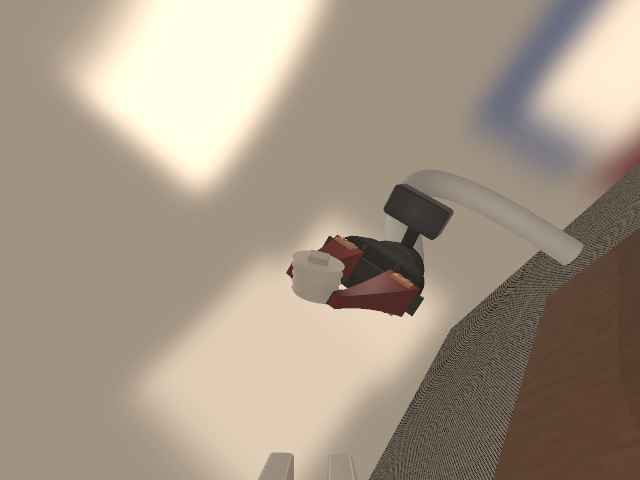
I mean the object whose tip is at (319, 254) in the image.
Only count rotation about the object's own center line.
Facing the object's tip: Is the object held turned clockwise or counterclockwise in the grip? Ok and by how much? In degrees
counterclockwise, 25.0°
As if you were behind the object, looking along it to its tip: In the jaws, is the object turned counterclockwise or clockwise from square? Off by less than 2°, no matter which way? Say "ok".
clockwise
